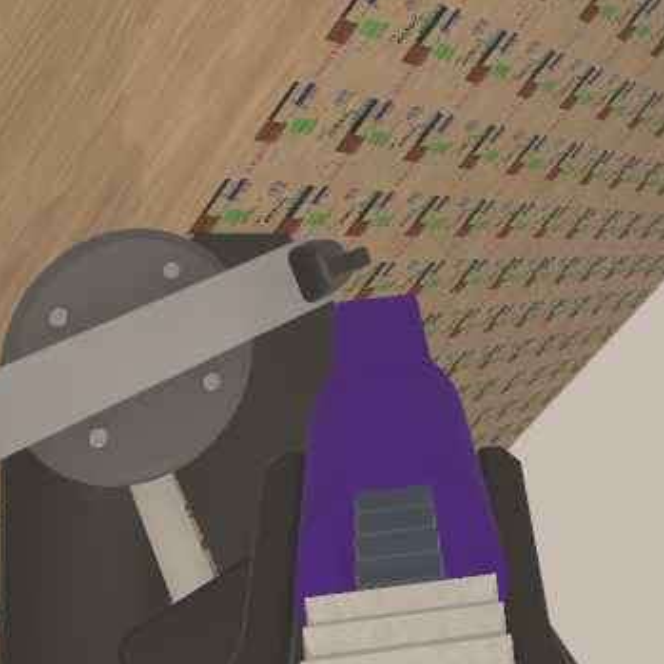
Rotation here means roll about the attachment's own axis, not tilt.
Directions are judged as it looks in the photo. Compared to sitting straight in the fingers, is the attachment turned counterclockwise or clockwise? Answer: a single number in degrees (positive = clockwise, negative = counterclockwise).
-5

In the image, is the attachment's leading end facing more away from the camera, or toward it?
Away

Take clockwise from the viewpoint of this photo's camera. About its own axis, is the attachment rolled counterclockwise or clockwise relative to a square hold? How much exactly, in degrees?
5° counterclockwise

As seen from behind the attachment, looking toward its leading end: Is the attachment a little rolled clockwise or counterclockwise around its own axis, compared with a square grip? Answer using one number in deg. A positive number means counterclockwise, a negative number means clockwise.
+5
